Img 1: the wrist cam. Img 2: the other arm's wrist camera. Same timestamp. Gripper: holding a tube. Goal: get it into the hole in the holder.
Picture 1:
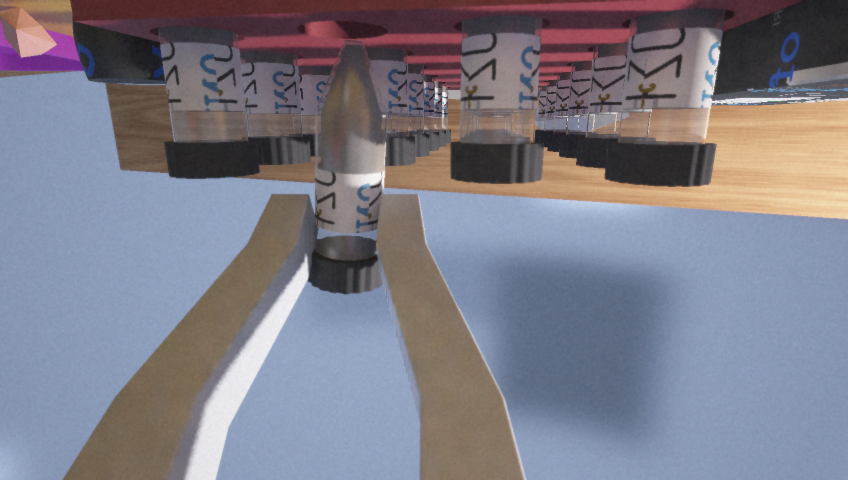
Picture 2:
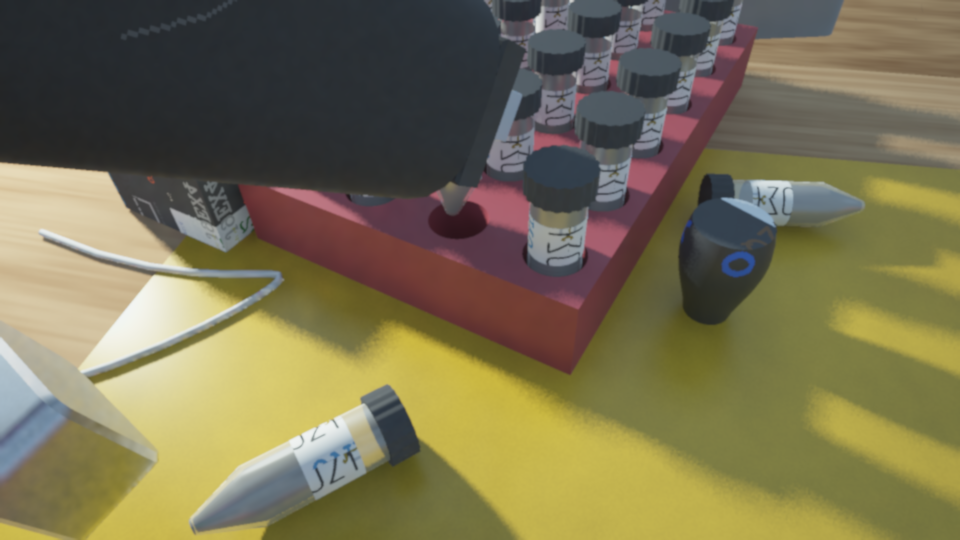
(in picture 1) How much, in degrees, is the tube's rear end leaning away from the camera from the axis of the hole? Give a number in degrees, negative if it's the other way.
5.2

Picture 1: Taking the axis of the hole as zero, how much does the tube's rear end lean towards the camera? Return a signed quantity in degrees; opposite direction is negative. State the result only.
-5.2

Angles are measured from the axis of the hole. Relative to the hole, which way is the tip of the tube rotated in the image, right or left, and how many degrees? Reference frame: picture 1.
Right, 4.2 degrees

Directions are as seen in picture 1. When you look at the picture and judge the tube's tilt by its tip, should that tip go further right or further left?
The tip should go further left.

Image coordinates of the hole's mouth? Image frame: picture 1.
(343, 30)

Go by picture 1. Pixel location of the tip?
(354, 41)

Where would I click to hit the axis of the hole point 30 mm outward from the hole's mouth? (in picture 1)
(349, 165)

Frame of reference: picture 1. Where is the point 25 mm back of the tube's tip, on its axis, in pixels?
(350, 152)

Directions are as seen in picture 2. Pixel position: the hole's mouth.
(458, 219)

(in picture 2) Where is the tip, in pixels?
(452, 211)

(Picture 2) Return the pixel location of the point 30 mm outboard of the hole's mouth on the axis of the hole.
(453, 140)

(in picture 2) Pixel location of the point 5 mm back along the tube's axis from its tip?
(453, 199)

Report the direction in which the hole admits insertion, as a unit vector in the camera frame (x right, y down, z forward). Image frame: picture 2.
[0.03, 0.72, 0.70]

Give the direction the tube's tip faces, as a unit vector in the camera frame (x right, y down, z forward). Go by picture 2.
[-0.09, 0.72, 0.69]

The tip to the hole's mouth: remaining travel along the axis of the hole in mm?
2.2 mm

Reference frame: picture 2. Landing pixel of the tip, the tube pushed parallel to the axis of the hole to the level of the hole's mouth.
(452, 216)

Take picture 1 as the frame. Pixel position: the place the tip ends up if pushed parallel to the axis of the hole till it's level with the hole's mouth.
(353, 30)
